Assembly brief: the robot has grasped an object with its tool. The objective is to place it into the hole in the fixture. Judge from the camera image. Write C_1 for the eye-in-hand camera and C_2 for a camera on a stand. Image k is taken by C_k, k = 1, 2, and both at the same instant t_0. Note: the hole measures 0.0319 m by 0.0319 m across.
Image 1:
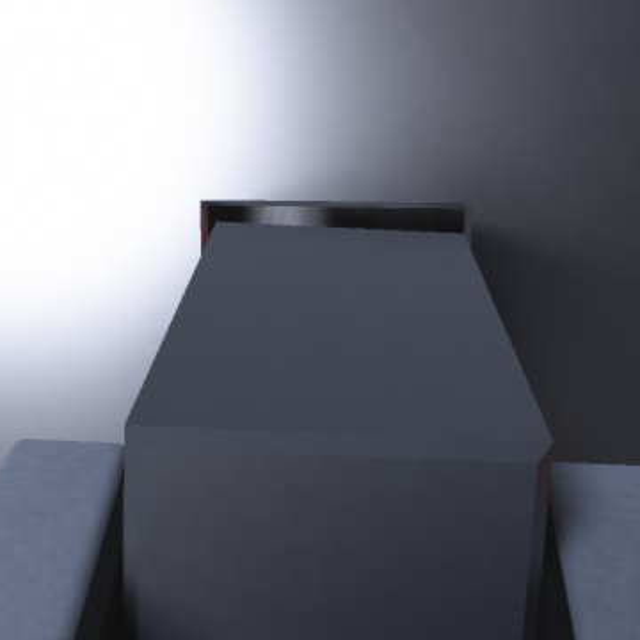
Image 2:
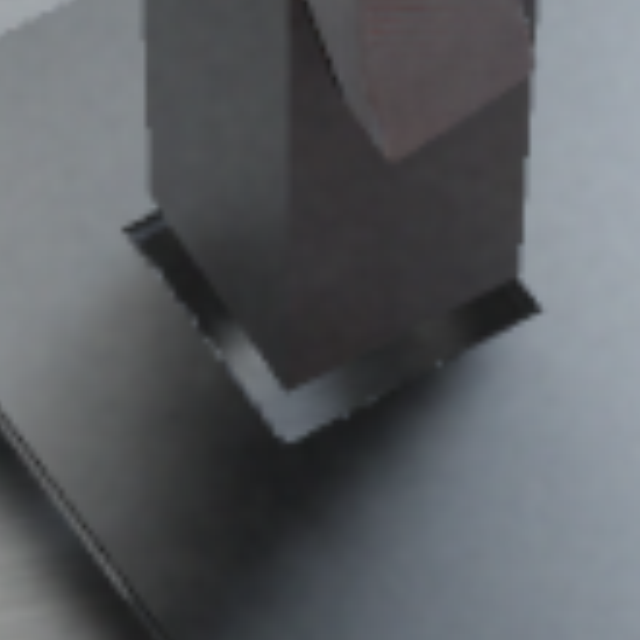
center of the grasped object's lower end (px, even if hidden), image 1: [335, 344]
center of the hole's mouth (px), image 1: [335, 333]
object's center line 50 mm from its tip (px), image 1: [333, 497]
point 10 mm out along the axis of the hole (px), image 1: [334, 352]
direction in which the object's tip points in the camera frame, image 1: [-0.05, -0.26, 0.96]
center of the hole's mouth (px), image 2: [331, 269]
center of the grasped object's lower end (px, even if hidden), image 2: [333, 240]
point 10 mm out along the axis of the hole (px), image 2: [335, 217]
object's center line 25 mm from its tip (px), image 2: [335, 111]
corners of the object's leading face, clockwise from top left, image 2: [163, 204], [376, 98], [504, 277], [290, 386]
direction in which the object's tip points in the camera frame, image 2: [0.02, 0.45, 0.89]
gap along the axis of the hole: 6 mm
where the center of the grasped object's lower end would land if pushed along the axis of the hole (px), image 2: [331, 269]
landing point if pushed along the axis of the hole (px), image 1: [335, 333]

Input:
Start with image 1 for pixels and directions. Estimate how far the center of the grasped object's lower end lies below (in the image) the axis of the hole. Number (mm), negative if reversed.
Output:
0

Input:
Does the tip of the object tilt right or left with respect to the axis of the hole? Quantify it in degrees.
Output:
0°

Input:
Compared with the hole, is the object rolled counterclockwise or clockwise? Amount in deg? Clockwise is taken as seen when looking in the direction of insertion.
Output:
clockwise, 2°

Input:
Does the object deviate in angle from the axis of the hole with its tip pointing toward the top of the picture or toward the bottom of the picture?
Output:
up

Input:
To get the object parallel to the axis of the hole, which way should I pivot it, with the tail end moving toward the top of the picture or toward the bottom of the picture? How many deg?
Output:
up, 2°

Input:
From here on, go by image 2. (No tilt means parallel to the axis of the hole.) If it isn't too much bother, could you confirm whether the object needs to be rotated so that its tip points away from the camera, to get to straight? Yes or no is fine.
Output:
No

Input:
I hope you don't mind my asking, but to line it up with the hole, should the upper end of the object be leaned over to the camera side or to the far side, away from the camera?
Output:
Far side

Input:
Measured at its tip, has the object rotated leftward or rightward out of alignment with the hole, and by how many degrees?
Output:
Rightward, 2°

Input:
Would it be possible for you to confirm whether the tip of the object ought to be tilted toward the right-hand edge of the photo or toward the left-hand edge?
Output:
It ought to be tilted toward the left-hand edge.
